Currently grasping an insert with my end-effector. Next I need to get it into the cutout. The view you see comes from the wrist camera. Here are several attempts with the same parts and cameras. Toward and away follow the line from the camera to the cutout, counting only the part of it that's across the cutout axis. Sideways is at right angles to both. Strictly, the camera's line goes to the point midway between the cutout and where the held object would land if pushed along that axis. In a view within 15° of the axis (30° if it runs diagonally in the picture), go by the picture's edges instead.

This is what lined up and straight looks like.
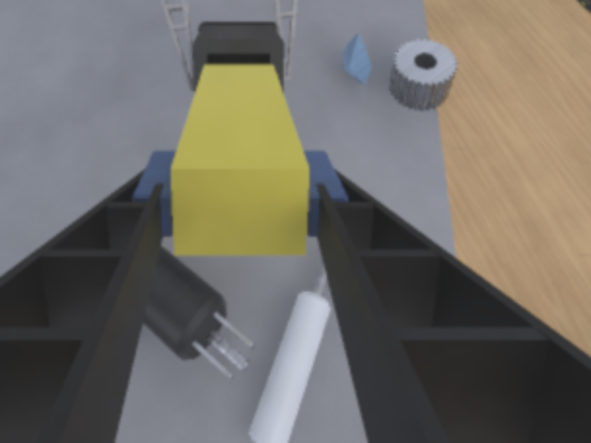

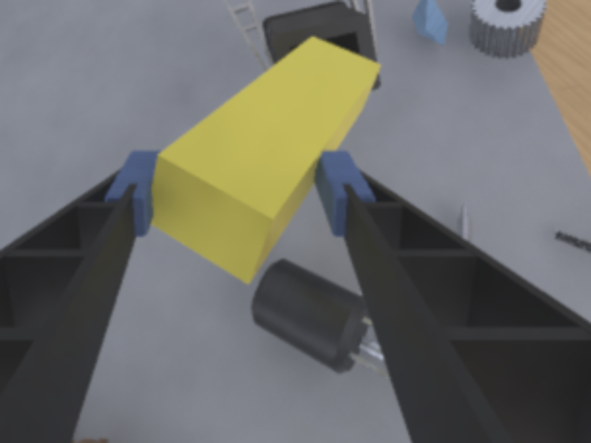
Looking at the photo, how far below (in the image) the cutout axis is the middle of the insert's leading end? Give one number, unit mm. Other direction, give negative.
0.0

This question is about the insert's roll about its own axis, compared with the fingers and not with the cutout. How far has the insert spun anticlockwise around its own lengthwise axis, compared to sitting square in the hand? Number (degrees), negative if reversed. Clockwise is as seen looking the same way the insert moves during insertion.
-15

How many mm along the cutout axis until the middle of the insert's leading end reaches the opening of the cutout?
Hard to tell from this far: about 9 to 29 mm. A closer look would help.

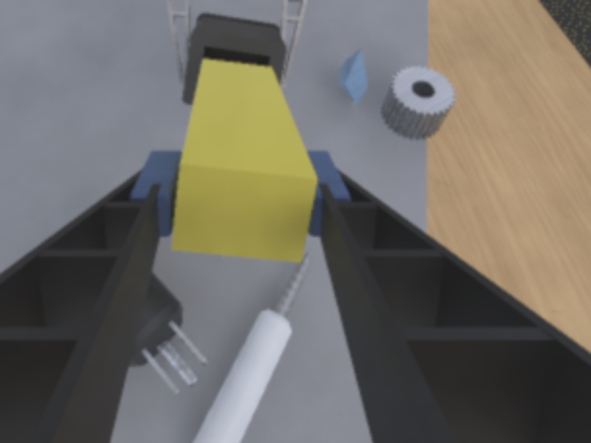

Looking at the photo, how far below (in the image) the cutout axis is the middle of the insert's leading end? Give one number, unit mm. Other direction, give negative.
2.0

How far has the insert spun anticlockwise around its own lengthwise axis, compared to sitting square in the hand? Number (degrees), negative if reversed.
-7

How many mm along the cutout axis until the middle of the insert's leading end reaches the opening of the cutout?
Hard to tell when looking along the axis: about 3 to 22 mm. A side view would settle it.

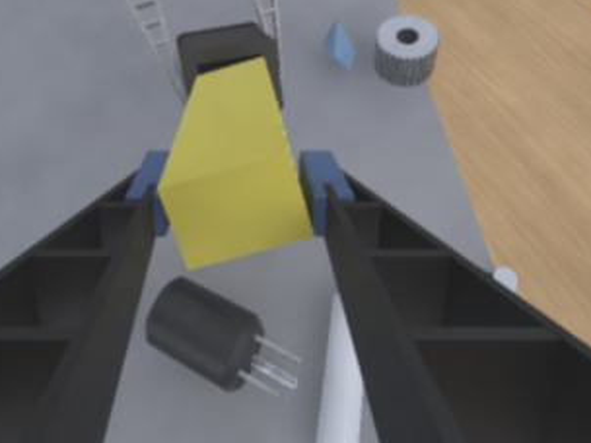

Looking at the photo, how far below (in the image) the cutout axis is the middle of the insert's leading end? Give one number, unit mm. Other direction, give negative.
0.1

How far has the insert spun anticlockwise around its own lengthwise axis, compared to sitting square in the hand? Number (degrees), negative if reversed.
17

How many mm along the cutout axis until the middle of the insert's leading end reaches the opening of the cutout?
Hard to tell when looking along the axis: about 3 to 23 mm. A side view would settle it.

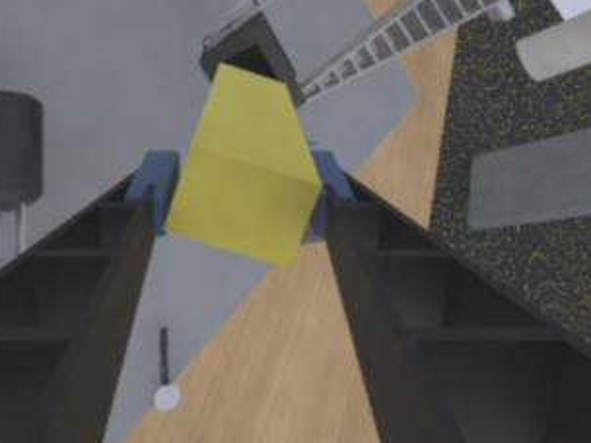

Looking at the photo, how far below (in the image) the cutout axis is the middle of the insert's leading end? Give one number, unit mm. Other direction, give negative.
1.5

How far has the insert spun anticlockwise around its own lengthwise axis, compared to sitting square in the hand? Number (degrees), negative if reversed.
-18

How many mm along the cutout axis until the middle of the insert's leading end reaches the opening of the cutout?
Hard to tell when looking along the axis: about 7 to 27 mm. A side view would settle it.

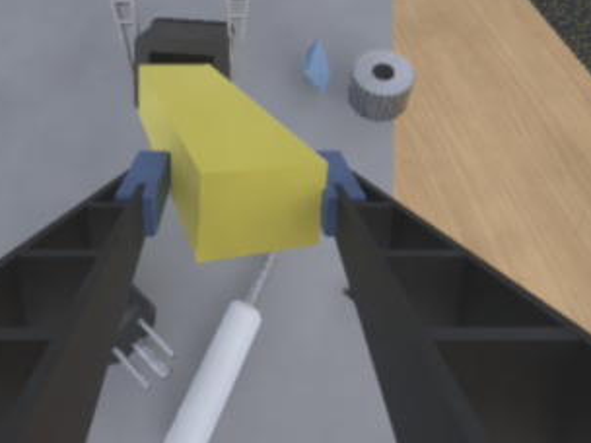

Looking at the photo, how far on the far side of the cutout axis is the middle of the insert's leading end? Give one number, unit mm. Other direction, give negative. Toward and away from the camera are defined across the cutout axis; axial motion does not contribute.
0.0

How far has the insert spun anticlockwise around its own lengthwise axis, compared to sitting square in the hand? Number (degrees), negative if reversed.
-3

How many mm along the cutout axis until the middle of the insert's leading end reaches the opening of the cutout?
Hard to tell from this far: about 10 to 30 mm. A closer look would help.

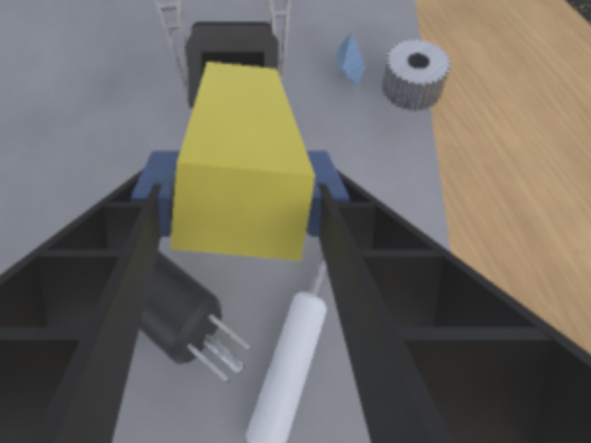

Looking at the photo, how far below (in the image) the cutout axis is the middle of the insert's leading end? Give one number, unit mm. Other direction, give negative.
1.1

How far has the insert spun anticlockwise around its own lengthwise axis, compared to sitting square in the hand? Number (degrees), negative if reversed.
-6

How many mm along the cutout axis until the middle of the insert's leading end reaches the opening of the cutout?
Hard to tell when looking along the axis: about 12 to 32 mm. A side view would settle it.
